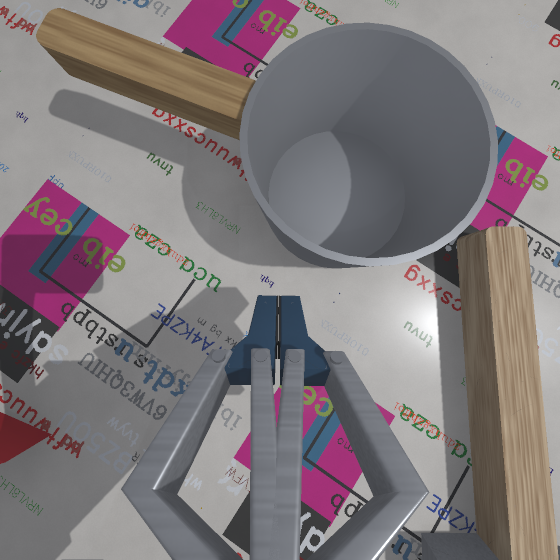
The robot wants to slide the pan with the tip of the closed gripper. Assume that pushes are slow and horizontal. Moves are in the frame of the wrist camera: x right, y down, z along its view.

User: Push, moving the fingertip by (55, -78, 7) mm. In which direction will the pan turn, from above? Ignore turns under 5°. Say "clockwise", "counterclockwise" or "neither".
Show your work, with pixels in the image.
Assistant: The push goes from (278, 305) to (381, 158).
In the image, it goes mostly up.
The center of mass is at (332, 175). Projected to the push's height, it's at (340, 157).
The push's line passes right of the center of mass.
Pushing up, right of the center of mass, turns it counterclockwise.
Answer: counterclockwise

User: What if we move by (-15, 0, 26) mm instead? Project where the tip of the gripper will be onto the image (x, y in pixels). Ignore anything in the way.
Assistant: (255, 300)

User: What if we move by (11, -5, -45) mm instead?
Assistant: (315, 307)

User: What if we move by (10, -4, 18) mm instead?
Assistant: (296, 294)
